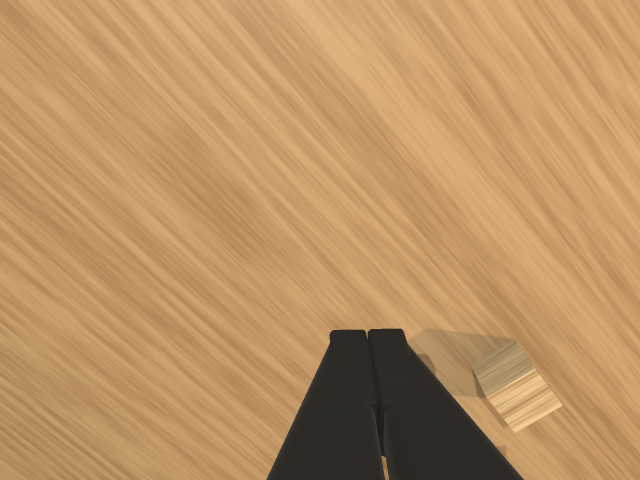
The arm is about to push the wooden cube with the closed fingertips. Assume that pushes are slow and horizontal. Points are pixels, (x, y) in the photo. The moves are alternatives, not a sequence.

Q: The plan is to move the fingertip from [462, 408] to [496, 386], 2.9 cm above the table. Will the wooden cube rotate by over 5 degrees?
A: Yes.

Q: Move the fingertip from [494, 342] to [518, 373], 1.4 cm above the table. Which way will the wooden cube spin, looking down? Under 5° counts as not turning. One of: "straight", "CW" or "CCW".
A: CW

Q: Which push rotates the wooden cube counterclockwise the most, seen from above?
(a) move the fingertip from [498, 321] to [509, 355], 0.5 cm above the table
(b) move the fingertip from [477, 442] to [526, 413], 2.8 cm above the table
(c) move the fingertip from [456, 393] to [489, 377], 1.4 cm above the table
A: (b)

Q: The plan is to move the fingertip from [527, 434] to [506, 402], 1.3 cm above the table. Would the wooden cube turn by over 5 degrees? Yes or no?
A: Yes

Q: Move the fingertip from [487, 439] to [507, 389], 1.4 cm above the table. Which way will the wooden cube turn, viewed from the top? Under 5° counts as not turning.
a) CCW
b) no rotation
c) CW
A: a

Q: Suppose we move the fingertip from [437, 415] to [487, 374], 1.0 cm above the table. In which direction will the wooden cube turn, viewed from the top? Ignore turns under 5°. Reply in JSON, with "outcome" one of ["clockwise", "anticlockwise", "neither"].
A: {"outcome": "clockwise"}
